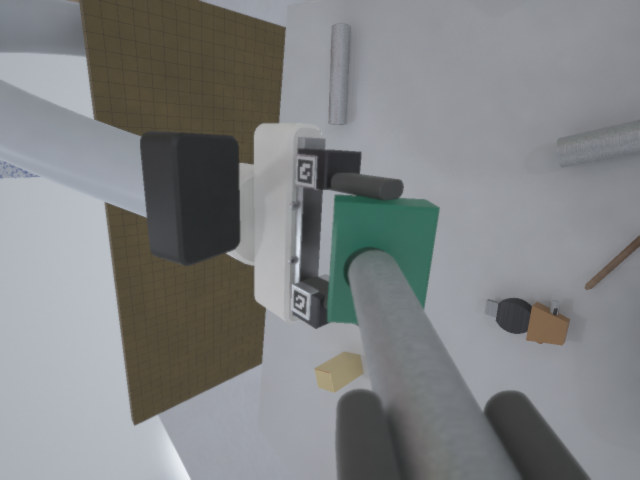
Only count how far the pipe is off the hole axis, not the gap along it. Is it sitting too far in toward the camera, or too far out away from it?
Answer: Too far in toward the camera
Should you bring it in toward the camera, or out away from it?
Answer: Out away from it
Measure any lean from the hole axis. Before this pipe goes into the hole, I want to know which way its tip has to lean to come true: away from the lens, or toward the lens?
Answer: Away from the lens
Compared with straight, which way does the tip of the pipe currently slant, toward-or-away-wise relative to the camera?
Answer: Toward the camera
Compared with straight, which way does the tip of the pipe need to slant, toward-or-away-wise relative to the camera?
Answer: Away from the camera
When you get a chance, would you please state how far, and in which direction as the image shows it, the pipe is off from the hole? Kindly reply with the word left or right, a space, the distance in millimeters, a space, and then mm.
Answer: right 1.6 mm
